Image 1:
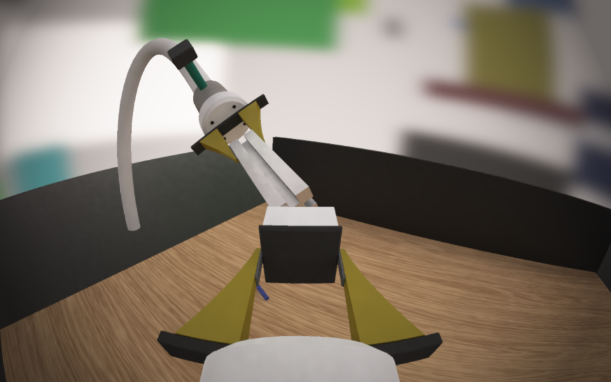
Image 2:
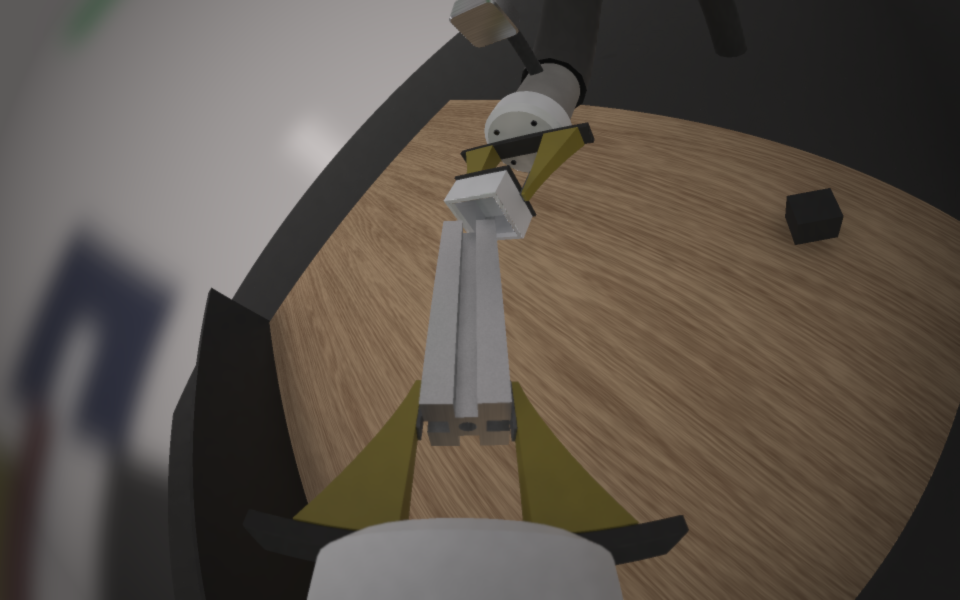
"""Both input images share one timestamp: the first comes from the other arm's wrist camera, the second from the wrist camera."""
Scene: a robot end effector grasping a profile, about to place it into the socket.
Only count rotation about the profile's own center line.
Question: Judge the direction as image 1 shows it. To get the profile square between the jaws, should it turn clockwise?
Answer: No
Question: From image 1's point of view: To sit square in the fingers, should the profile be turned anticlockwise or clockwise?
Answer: Anticlockwise
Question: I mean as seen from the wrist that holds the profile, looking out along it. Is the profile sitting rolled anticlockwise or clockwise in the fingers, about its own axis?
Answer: Anticlockwise
